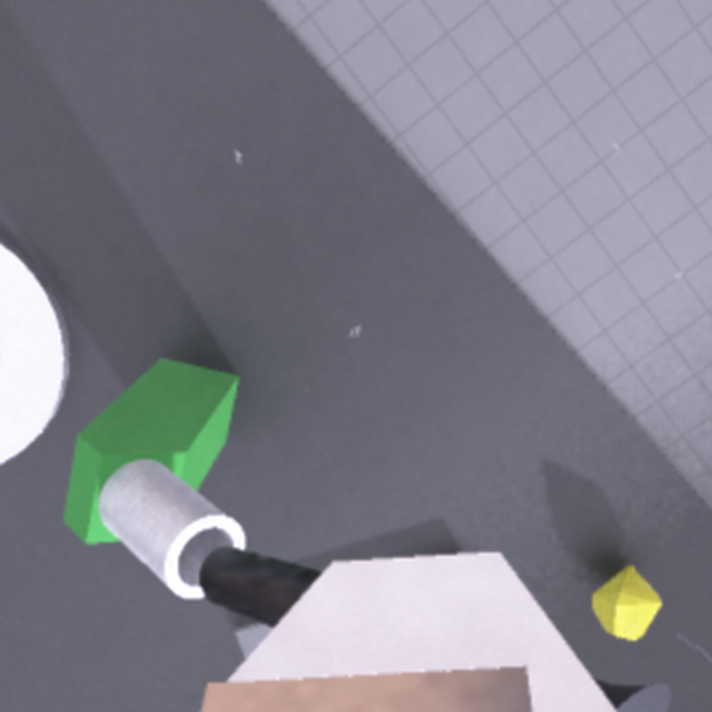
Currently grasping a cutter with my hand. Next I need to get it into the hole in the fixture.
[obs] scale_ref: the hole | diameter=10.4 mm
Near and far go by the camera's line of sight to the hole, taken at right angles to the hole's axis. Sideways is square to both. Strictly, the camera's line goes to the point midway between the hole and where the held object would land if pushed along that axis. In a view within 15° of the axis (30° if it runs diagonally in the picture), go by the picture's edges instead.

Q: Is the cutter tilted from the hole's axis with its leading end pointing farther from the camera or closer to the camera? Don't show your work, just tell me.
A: farther

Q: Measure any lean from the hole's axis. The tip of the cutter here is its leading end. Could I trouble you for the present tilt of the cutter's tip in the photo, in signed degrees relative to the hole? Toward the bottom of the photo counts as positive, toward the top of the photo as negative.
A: +9°

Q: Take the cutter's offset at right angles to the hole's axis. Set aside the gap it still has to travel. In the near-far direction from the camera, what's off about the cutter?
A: It's too near the camera.

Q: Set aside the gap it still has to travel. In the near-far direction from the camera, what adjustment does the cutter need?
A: Move it farther from the camera.
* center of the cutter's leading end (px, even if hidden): [224, 575]
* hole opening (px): [206, 557]
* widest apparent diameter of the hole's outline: 69 px
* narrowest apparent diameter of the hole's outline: 50 px
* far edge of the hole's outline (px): [224, 573]
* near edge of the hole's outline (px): [186, 540]
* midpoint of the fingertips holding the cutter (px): [423, 628]
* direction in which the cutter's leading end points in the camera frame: [-0.54, -0.01, 0.84]
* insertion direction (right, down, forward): [-0.62, -0.34, 0.71]
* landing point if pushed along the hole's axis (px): [186, 542]
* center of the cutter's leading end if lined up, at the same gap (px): [243, 589]
